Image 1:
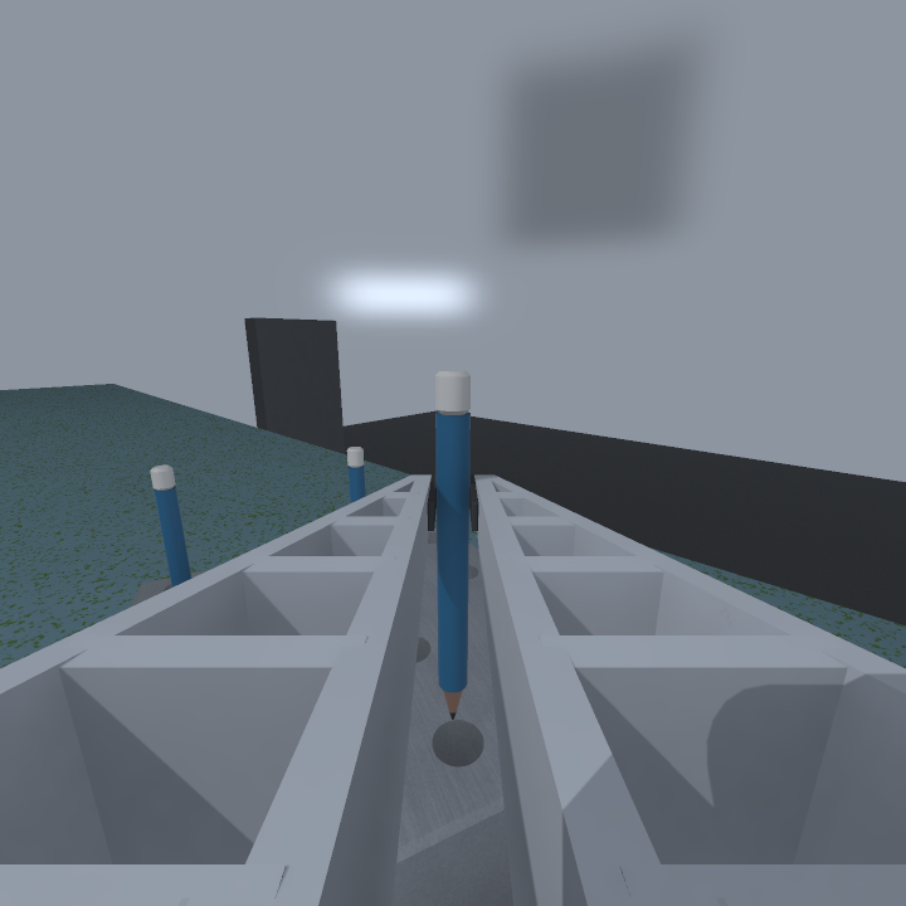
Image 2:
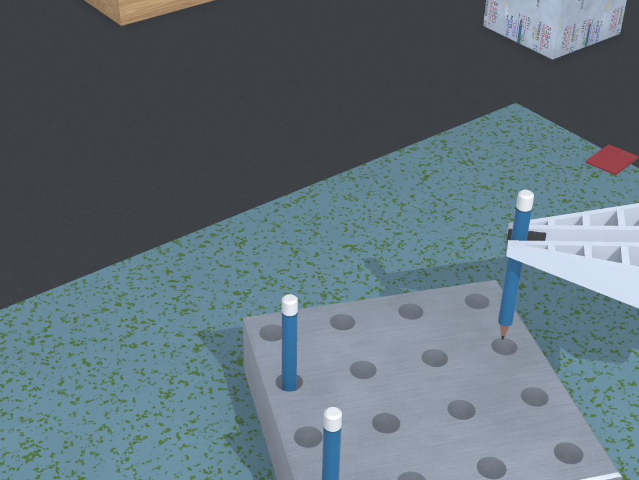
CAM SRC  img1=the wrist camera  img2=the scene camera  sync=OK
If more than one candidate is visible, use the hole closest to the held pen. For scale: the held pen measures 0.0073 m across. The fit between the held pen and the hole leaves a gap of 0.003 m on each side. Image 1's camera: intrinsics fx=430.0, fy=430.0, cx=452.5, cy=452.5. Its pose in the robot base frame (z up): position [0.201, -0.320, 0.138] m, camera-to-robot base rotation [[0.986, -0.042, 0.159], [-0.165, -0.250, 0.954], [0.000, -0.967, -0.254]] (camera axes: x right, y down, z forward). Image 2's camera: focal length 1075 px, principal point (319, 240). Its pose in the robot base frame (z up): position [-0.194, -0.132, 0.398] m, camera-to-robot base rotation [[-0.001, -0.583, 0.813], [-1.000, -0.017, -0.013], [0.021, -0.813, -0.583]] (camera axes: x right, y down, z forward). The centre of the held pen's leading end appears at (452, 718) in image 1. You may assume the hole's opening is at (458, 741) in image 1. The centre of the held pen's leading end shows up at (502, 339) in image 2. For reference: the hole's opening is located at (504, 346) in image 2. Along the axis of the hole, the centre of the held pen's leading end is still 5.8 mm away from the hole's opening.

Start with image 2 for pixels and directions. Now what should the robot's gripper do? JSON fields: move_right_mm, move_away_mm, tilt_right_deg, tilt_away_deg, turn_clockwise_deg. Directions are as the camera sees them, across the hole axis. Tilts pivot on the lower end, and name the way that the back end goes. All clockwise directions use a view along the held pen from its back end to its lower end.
{"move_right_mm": 1.5, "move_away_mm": 1.4, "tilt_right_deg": 0, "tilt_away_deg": 0, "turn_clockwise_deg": 0}

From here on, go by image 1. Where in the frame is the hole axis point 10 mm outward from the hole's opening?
(458, 710)

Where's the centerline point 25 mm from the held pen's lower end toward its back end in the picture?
(452, 634)

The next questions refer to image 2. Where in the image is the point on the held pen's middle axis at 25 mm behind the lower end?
(508, 300)

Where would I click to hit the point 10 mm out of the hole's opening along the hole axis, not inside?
(506, 331)

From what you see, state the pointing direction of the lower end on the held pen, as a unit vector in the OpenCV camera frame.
[-0.02, 0.81, 0.58]

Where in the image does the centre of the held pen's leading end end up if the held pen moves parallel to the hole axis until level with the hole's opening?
(501, 347)

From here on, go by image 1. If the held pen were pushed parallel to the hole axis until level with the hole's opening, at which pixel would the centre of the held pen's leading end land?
(452, 736)
